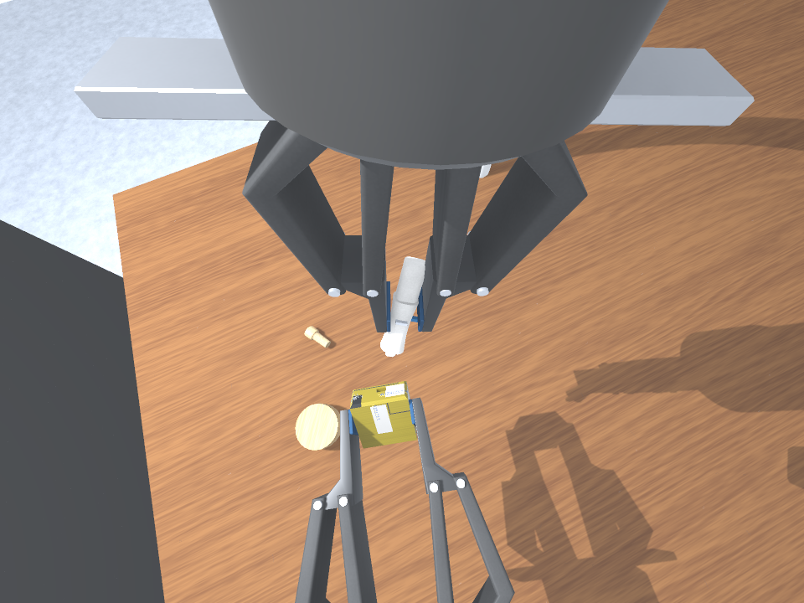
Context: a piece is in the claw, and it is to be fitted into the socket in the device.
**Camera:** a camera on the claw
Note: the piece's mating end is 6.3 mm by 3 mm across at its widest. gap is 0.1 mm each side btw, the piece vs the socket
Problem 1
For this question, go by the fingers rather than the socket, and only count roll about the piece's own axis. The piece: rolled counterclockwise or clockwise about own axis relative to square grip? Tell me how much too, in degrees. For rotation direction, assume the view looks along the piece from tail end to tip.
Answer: Can't tell exactly from this view: probably between 28° clockwise and 10° counterclockwise. A closer look or another angle would help.
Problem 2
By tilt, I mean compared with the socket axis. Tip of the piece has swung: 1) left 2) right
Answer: 1
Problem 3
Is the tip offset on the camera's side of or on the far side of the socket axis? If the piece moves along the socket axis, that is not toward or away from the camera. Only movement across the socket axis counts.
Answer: Camera's side
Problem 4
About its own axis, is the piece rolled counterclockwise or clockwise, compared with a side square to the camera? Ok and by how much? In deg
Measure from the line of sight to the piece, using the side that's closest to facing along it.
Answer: Hard to tell from this view: probably between 16° clockwise and 21° counterclockwise. I'd look again from closer, or from another side.
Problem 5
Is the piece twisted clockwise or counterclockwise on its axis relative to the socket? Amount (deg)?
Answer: Hard to tell from this view: probably between 29° clockwise and 8° counterclockwise. I'd look again from closer, or from another side.
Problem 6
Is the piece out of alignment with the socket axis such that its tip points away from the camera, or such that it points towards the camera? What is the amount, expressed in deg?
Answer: Away, 12°
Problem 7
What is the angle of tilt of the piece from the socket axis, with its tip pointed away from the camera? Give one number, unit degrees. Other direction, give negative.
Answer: 12
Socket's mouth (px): (381, 389)
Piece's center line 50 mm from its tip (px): (409, 284)
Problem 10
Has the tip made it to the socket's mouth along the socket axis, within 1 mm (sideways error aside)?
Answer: No
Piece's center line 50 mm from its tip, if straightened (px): (371, 279)
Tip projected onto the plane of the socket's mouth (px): (398, 390)
